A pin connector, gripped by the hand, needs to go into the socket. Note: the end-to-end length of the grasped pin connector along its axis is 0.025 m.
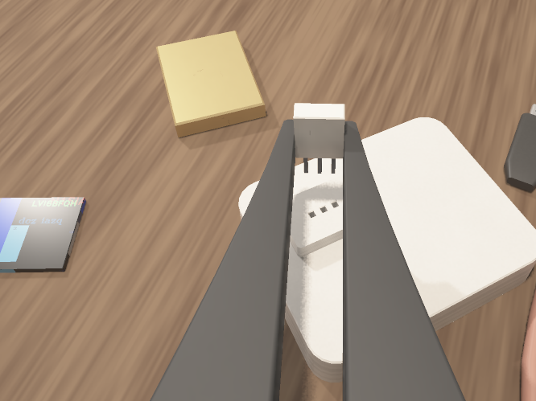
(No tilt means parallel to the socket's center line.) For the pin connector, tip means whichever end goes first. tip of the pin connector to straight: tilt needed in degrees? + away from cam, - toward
-3°

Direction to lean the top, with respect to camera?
Away from the camera.

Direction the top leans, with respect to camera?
Toward the camera.

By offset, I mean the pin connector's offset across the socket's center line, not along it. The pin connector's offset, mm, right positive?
-1.3 mm

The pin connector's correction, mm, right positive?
1.3 mm

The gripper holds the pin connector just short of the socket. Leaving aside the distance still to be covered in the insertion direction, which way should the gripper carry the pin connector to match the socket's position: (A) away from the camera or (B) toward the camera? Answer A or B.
B

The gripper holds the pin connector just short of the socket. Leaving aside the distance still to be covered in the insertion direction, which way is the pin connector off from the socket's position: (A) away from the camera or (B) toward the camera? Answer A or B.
A

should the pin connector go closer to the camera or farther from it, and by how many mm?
closer to the camera, 2.9 mm

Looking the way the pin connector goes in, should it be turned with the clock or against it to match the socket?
Against it

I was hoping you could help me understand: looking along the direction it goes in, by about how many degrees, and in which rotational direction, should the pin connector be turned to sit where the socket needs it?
29° counterclockwise

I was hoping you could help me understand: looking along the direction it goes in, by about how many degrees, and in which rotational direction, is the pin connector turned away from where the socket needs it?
29° clockwise
